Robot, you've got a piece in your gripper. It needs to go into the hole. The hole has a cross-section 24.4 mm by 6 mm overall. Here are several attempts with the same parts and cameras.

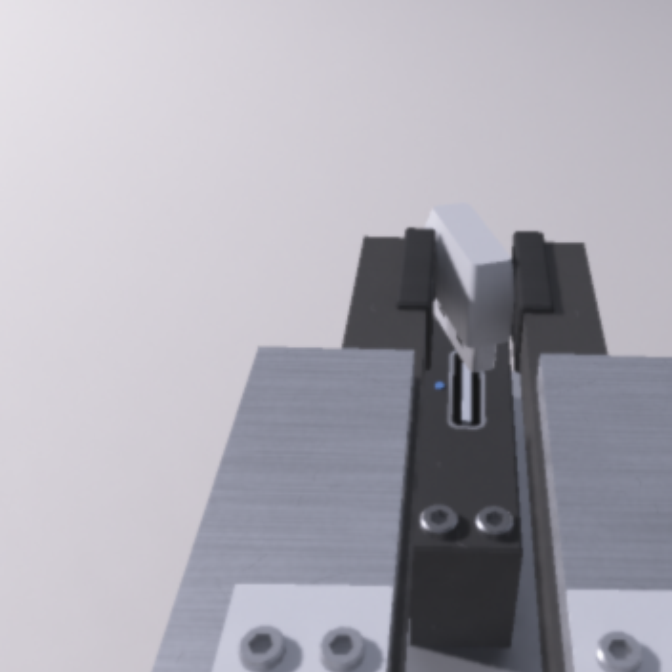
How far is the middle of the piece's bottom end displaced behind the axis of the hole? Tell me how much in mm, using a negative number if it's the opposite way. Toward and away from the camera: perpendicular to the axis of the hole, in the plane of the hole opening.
2.7
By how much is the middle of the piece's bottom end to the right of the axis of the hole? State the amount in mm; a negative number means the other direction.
-1.6
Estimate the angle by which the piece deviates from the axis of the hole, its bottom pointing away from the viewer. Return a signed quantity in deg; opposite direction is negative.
0
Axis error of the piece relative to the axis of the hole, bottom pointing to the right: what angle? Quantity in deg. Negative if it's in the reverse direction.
-2
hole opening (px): (466,387)
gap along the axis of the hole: 11.4 mm

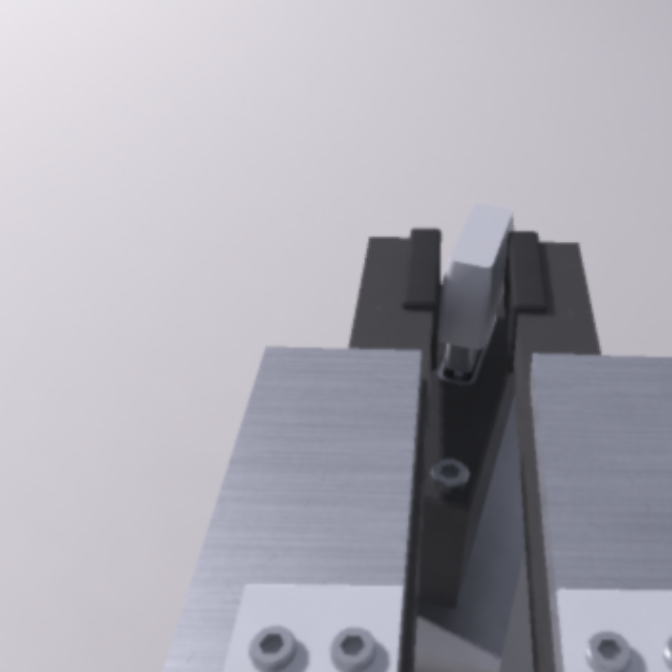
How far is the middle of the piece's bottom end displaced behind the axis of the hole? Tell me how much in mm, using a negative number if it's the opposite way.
0.2
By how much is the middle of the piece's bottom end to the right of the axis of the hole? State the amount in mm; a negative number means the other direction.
0.0
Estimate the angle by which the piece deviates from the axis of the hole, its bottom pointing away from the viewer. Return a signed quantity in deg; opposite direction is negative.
0
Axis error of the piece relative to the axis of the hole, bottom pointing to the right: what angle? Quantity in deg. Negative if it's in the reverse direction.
0
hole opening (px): (468,344)
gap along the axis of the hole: 1.9 mm

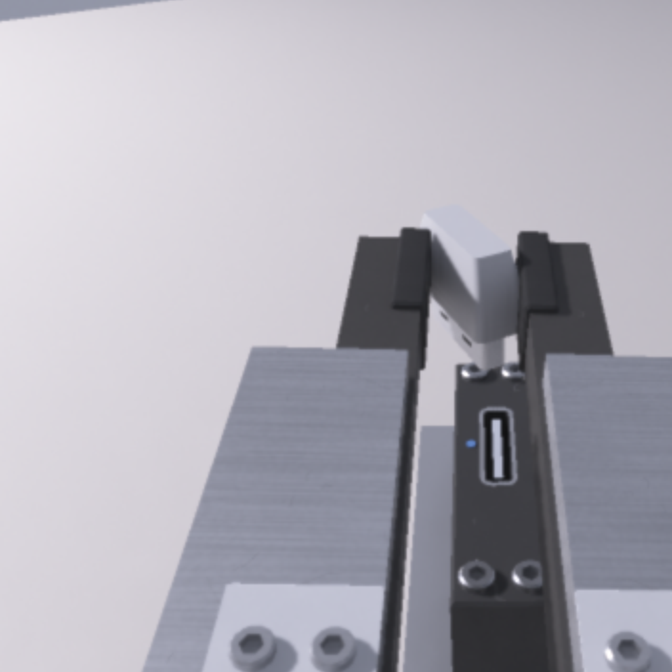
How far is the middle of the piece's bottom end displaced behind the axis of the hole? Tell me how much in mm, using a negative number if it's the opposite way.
3.1
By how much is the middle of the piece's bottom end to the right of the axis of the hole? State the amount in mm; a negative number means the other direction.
-6.4
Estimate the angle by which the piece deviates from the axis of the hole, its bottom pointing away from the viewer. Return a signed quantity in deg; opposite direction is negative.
0
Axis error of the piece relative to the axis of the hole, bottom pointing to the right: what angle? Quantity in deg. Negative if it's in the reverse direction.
0
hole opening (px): (497,444)
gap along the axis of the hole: 26.1 mm

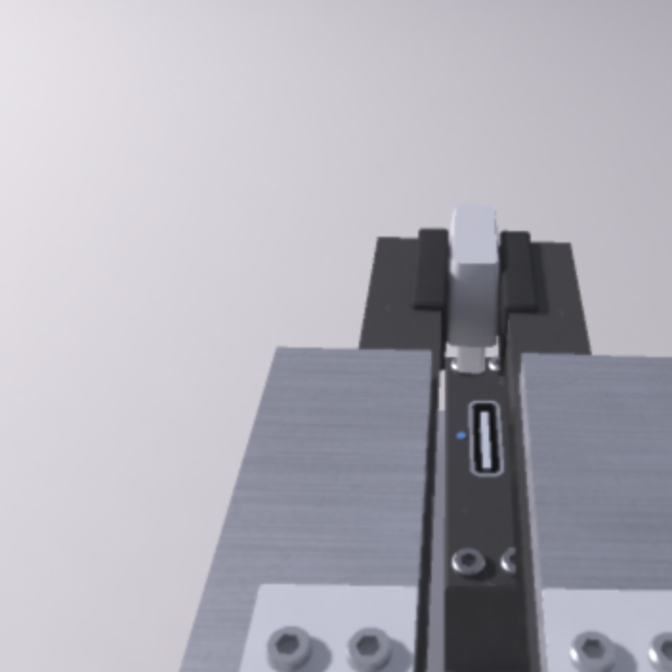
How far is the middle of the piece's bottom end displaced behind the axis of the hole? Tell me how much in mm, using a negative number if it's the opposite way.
-6.0
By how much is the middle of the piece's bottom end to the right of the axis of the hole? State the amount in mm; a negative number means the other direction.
-4.2
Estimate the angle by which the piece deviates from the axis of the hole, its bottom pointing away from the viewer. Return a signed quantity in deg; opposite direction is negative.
0
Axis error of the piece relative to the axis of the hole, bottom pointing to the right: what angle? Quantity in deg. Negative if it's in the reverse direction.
-1
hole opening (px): (485,436)
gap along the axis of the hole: 33.8 mm

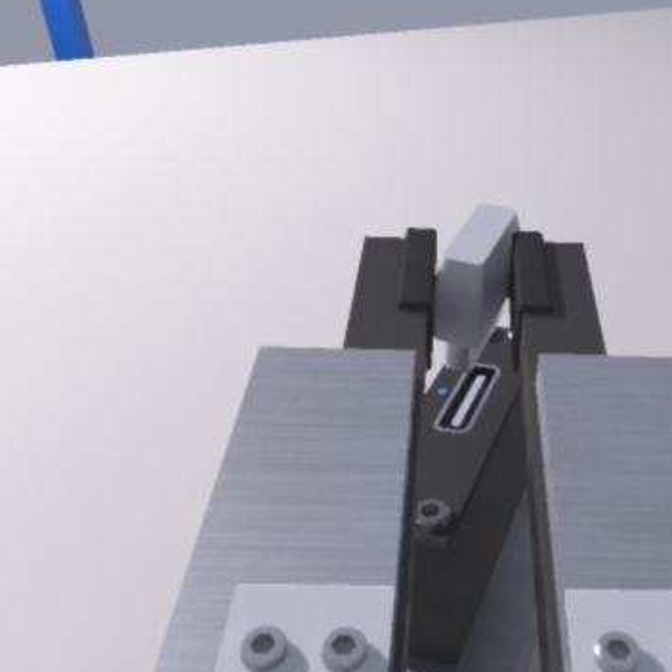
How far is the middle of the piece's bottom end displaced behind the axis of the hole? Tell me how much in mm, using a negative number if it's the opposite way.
5.2
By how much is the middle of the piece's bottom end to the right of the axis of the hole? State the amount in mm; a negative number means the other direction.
2.1
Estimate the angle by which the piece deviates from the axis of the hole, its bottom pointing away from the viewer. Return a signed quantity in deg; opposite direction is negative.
8
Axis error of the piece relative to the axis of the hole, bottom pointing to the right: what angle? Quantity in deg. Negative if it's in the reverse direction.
-4
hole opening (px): (468,396)
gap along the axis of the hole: 11.2 mm

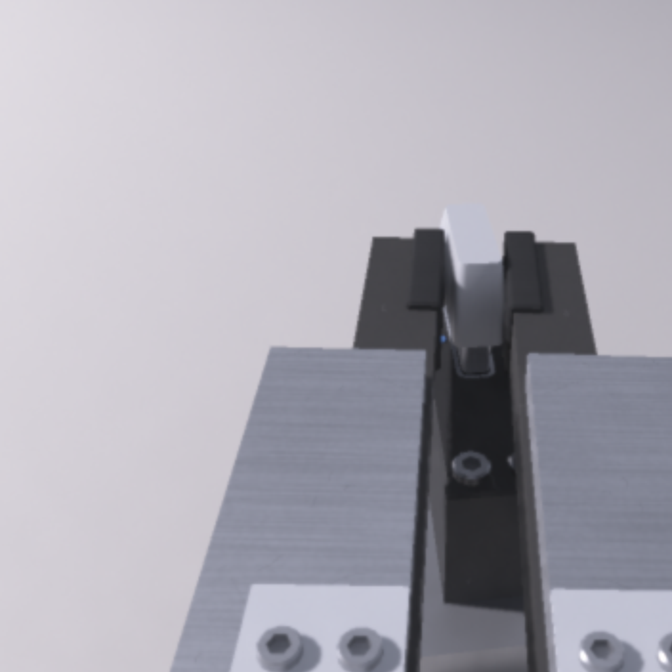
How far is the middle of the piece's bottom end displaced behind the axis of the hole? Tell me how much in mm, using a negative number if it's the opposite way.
0.1
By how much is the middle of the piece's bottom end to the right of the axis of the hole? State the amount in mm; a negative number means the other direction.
-0.1
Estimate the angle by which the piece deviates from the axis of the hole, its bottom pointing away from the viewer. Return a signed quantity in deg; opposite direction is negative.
0
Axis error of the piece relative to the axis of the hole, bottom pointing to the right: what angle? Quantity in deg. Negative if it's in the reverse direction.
0
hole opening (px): (468,338)
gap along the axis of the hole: 0.2 mm

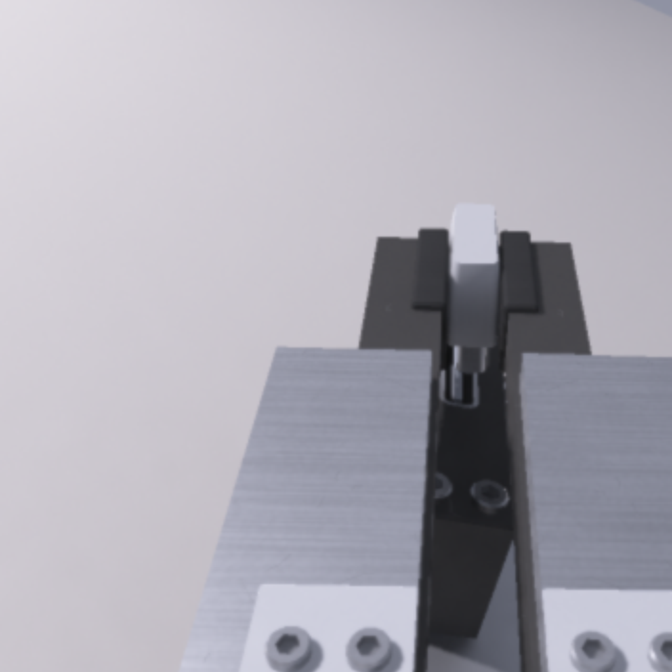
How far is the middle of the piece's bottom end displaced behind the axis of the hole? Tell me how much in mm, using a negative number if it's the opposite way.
4.2
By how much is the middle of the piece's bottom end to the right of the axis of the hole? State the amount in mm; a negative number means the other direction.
0.6
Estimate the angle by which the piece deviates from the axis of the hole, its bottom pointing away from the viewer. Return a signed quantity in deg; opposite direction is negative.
6
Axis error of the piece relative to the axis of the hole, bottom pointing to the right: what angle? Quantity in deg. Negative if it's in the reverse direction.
10
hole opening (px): (459,368)
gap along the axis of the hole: 5.5 mm

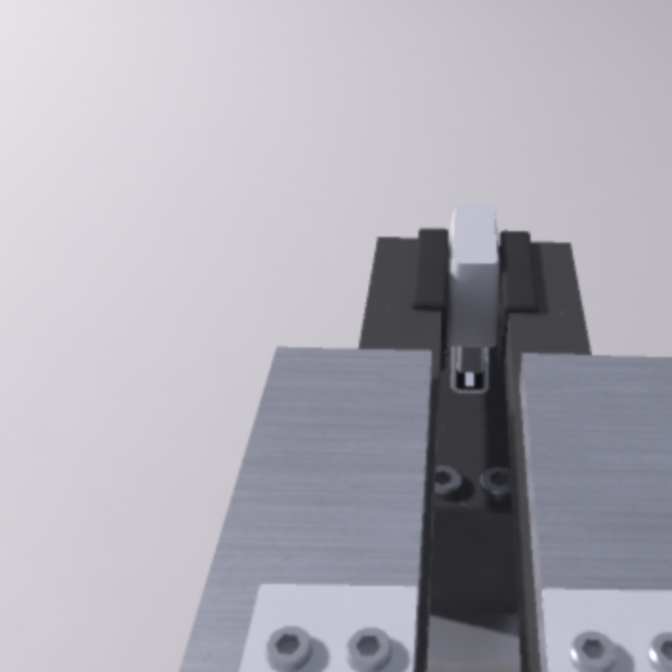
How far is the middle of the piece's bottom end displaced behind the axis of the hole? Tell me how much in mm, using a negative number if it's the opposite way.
0.0
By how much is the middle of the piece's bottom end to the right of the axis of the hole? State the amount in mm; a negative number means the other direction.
0.0
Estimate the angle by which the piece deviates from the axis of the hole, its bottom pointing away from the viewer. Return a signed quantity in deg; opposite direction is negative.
0
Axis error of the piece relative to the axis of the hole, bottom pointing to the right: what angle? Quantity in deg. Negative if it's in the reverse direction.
0
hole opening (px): (469,353)
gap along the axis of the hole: 4.2 mm
